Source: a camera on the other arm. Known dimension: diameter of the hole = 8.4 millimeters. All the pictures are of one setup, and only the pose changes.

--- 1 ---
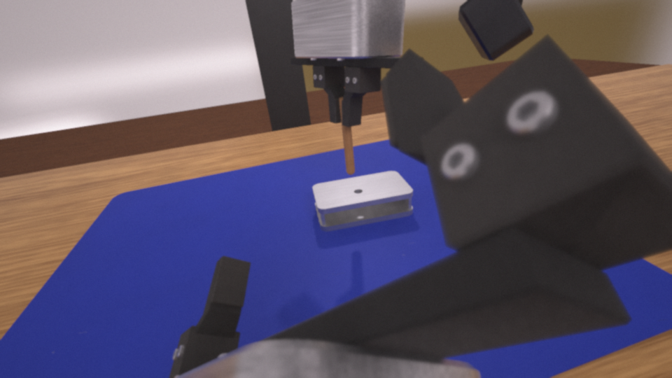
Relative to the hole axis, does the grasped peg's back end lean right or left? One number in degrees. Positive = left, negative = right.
0.0

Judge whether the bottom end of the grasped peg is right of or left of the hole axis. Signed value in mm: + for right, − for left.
-5.2

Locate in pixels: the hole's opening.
(358, 191)

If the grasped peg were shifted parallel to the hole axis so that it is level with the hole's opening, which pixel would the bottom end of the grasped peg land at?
(353, 196)

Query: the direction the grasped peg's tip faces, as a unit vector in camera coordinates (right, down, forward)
[0.11, 0.88, 0.46]

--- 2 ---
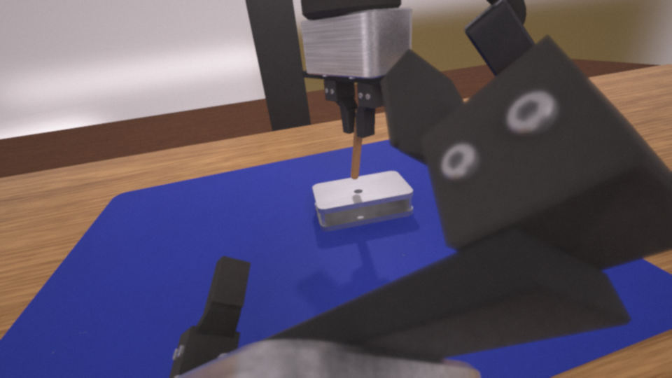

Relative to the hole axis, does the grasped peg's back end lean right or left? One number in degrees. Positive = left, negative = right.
-8.6

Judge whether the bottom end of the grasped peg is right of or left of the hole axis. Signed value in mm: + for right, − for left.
-2.6

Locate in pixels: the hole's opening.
(358, 191)

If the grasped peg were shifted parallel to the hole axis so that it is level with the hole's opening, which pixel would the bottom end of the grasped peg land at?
(355, 189)

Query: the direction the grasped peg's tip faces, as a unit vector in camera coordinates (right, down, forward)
[-0.04, 0.84, 0.54]

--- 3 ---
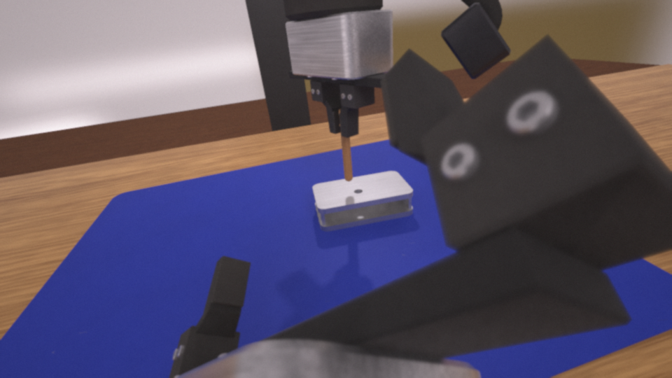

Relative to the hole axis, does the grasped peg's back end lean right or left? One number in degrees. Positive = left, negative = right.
-0.9

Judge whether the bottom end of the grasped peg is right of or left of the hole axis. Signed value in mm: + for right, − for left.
-7.9

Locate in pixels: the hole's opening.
(358, 191)

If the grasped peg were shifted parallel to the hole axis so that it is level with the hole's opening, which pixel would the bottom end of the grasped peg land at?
(349, 191)

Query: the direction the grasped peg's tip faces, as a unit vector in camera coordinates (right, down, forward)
[0.09, 0.89, 0.45]

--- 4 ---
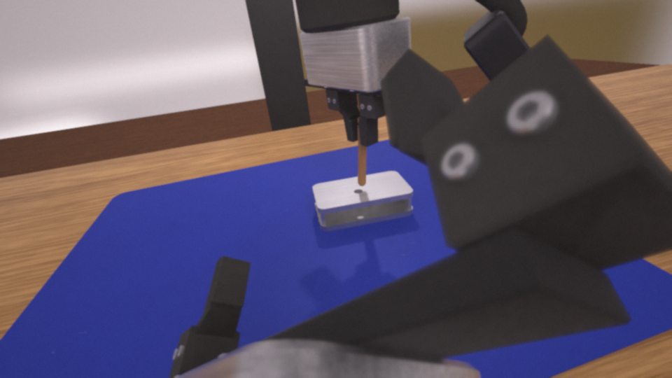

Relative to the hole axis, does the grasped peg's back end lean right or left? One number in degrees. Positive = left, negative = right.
-4.4

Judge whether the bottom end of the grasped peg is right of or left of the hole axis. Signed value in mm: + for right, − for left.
+3.8

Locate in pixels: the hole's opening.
(358, 191)

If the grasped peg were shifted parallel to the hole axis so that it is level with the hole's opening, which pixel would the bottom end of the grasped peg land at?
(362, 189)

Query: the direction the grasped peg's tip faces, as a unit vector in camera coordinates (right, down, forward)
[0.03, 0.83, 0.56]
